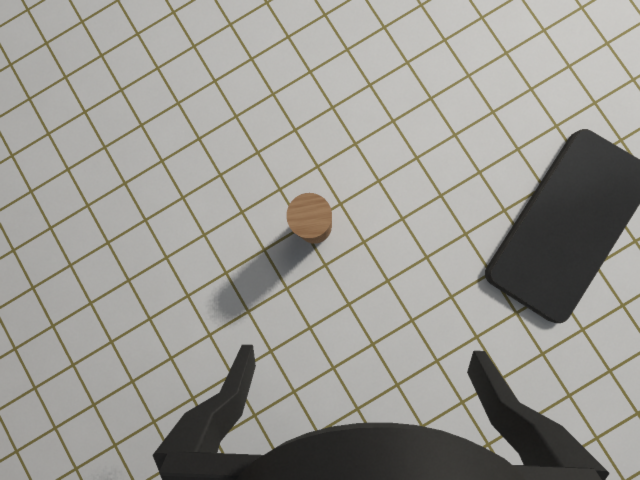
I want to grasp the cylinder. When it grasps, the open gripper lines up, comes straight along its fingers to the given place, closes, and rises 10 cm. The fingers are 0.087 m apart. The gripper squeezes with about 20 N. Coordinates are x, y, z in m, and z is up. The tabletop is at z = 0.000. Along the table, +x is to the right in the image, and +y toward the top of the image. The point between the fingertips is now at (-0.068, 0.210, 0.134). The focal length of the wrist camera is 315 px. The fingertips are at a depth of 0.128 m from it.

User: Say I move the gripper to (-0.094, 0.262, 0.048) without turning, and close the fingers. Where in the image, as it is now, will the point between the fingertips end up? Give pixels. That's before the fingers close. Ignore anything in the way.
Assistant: (310, 242)

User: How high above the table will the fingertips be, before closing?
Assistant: 0.048 m

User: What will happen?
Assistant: A finger catches its edge, and pushes it aside.

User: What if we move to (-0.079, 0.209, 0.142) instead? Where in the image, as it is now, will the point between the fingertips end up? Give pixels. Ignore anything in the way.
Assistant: (332, 369)

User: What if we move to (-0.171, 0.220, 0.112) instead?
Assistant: (145, 321)

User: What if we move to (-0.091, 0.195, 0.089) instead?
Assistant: (310, 361)
